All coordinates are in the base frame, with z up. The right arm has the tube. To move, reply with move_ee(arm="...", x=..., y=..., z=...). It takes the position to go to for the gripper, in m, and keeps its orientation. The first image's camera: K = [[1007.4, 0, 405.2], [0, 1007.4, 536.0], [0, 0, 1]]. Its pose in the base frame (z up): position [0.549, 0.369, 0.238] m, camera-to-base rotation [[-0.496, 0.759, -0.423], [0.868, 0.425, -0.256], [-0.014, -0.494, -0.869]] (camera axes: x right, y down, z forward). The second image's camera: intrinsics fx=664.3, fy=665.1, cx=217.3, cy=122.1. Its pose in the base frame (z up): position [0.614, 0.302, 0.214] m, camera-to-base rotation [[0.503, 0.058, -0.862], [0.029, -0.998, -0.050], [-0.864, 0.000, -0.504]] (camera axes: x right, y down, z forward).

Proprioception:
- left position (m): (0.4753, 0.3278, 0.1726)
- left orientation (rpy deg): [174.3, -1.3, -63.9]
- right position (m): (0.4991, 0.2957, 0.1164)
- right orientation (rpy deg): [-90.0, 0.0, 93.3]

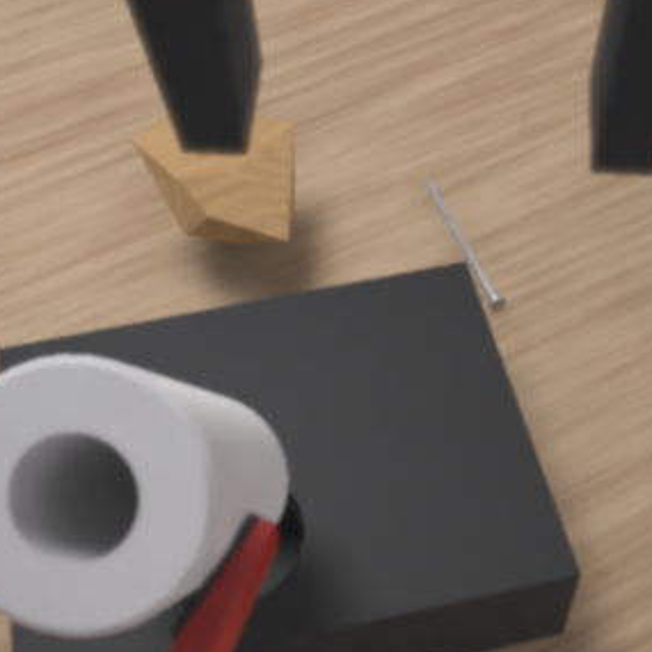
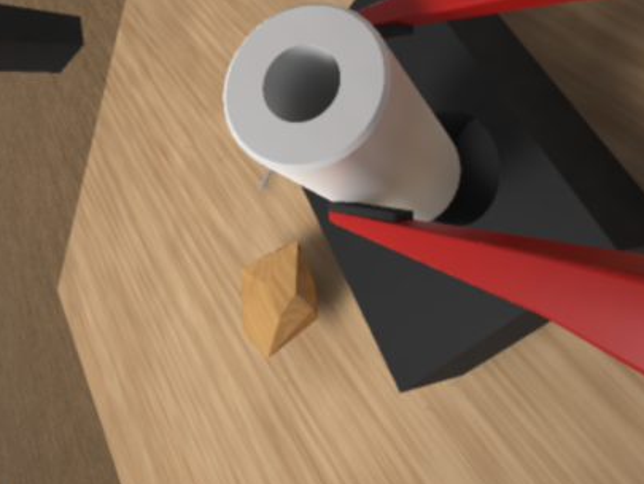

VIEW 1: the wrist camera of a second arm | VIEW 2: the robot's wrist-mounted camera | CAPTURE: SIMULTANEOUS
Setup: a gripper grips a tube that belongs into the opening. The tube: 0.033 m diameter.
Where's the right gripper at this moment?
(0.4991, 0.2957, 0.1164)
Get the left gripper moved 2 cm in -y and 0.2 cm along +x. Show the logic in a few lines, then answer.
Now at (0.4753, 0.3278, 0.1726)
Move by (0.0020, -0.0200, 0.0000)
x: 0.4753 + 0.0020 = 0.4773
y: 0.3278 - 0.0200 = 0.3078
z: 0.1726 + 0.0000 = 0.1726
Final answer: move_ee(arm="left", x=0.4773, y=0.3078, z=0.1726)
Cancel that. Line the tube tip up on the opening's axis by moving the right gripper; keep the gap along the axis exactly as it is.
move_ee(arm="right", x=0.4991, y=0.2958, z=0.1164)
